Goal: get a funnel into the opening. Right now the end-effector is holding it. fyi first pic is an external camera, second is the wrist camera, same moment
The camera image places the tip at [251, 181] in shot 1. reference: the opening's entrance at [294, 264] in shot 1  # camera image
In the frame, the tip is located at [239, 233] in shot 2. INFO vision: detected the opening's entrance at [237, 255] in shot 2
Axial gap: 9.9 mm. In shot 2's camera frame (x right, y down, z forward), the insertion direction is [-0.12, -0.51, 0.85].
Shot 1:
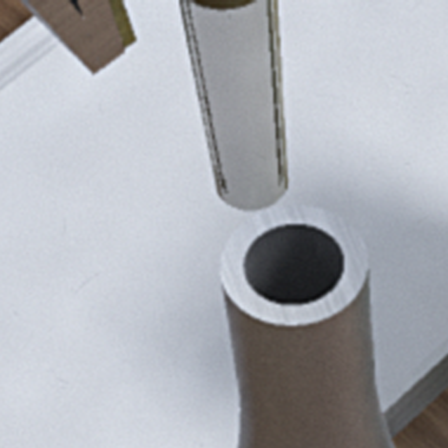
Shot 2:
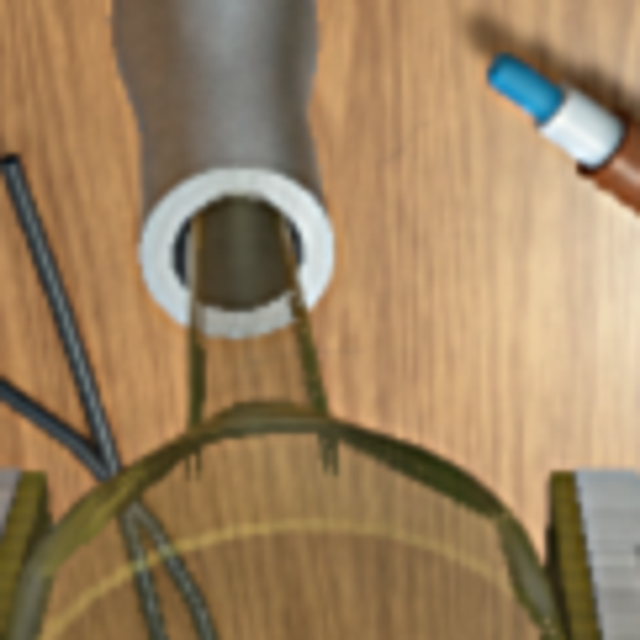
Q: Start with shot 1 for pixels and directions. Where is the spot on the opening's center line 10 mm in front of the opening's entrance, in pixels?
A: [288, 216]
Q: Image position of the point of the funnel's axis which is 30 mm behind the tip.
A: [231, 19]
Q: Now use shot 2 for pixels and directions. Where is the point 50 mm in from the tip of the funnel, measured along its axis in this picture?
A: [272, 558]
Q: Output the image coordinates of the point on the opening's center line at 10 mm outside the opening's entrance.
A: [242, 304]
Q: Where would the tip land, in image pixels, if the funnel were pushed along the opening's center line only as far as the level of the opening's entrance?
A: [234, 187]
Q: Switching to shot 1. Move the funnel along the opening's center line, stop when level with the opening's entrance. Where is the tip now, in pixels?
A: [257, 229]
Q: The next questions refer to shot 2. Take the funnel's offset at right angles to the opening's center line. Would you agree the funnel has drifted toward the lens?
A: Yes
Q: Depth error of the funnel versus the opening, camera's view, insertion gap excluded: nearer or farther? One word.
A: nearer
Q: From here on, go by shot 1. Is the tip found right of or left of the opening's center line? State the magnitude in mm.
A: Left, 4 mm
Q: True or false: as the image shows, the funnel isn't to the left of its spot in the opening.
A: False
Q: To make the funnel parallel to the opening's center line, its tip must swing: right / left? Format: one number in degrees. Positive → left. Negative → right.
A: 0
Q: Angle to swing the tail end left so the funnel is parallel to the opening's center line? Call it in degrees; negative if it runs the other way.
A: 0
